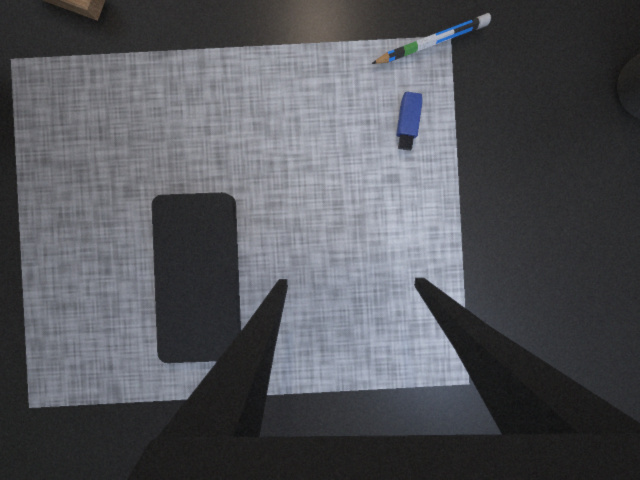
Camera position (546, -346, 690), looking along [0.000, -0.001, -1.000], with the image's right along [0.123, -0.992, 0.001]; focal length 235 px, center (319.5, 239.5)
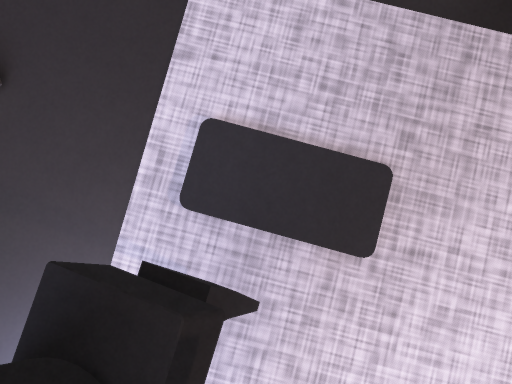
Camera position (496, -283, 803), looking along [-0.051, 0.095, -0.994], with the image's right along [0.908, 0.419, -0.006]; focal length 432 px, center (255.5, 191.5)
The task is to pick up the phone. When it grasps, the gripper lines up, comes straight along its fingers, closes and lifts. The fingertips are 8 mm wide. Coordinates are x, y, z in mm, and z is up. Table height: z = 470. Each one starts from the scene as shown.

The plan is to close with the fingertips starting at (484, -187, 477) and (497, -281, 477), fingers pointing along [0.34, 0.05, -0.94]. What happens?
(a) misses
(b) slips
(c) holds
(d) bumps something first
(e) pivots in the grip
c

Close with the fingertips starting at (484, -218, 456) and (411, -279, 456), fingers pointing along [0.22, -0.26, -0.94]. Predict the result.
A finger hits the phone on the way in.

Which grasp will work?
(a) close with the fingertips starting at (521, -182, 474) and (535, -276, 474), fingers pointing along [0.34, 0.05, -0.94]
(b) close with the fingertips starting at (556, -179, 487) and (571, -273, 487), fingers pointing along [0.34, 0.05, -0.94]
(a)

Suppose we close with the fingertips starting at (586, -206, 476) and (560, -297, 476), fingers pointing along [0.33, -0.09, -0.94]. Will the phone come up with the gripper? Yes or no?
No

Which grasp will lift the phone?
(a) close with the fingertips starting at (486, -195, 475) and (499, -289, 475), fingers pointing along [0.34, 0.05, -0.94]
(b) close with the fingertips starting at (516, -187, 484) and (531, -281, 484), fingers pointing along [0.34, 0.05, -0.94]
(a)
